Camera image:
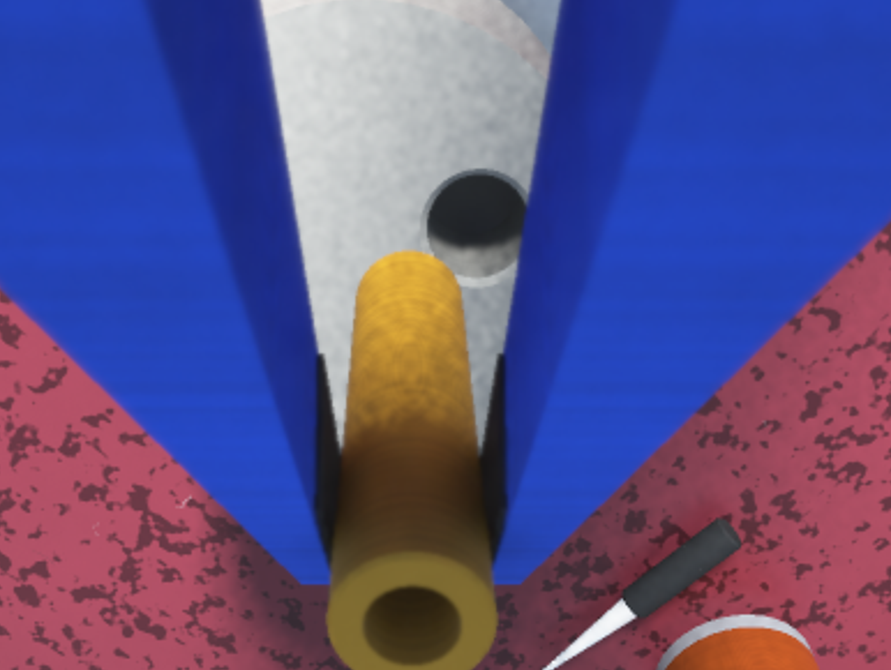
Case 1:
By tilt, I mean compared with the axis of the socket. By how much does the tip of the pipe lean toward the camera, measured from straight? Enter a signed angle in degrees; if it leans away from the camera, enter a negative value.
-2.1°
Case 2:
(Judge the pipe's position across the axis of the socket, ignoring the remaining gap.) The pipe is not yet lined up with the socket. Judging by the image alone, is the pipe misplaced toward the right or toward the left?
Toward the left
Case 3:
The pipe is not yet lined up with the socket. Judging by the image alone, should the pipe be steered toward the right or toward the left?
Toward the right
